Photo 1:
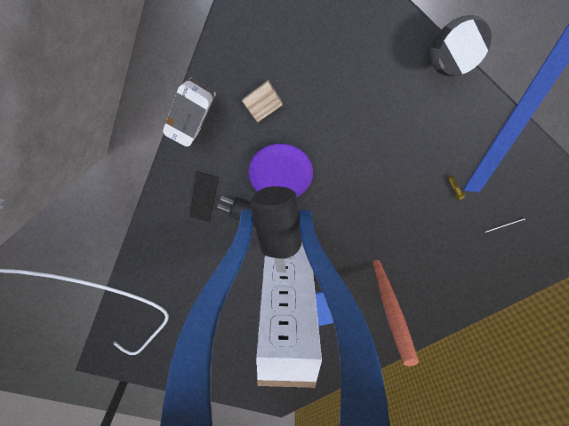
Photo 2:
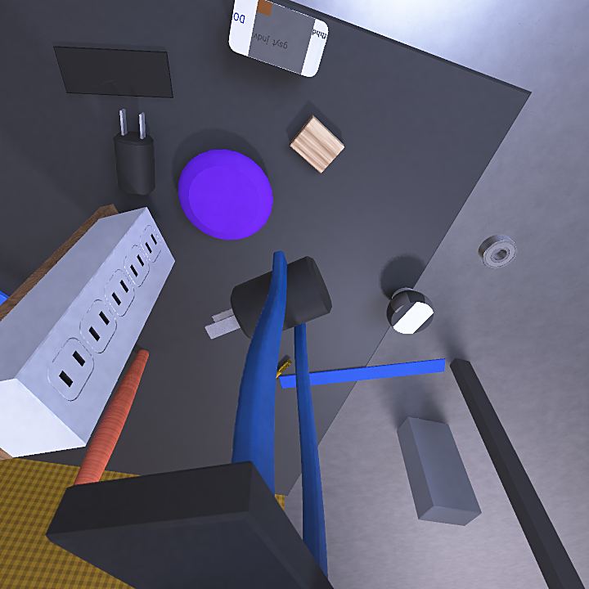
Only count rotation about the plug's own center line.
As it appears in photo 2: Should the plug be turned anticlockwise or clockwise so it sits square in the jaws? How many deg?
20.9° anticlockwise
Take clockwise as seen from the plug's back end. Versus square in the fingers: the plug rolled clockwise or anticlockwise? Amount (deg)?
20.9° clockwise
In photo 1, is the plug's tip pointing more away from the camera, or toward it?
Away
